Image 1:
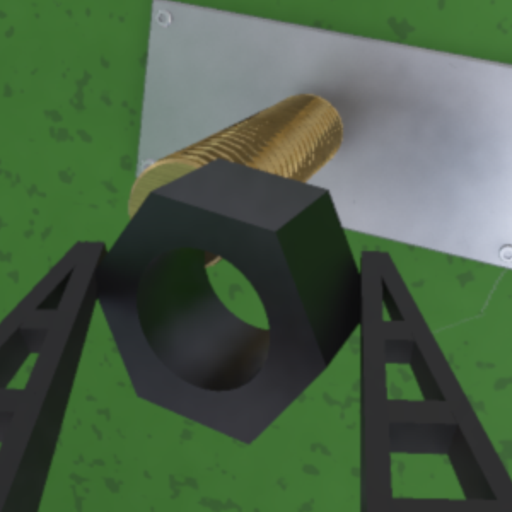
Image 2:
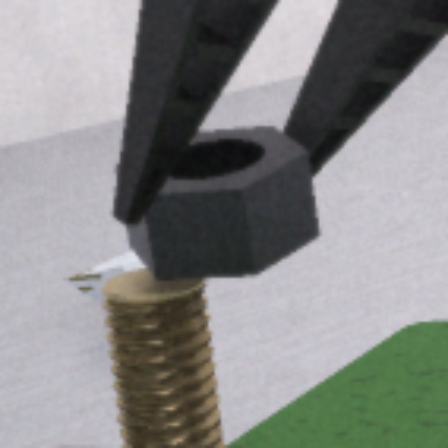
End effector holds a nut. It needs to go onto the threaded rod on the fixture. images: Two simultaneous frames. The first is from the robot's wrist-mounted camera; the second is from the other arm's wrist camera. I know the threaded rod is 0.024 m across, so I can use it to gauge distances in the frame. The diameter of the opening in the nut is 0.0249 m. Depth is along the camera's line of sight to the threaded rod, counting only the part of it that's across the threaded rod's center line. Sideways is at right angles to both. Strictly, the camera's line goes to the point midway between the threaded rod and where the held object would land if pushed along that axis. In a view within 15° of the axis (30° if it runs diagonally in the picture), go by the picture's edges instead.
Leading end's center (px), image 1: (261,268)
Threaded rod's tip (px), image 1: (179,216)
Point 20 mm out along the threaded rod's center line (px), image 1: (124,253)
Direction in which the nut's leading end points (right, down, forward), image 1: [0.37, -0.22, 0.90]
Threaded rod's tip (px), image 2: (152,280)
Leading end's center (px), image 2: (223,242)
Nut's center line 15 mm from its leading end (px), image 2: (213,181)
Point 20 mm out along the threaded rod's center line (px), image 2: (141,192)
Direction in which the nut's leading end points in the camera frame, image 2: [0.18, 0.93, 0.33]
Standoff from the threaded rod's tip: 4 mm
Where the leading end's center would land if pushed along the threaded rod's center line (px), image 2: (225,258)
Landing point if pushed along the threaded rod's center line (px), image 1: (269,260)

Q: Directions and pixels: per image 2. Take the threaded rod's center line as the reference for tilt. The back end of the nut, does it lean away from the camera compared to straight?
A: No

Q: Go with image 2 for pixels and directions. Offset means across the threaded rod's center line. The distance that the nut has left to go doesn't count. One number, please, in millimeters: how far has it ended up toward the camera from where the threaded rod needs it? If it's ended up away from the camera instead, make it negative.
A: -10 mm

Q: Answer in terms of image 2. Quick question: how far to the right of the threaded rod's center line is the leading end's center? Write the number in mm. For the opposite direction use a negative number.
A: +17

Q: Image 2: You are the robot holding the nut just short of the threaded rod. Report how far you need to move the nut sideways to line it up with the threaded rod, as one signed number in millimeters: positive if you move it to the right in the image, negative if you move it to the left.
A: -17 mm
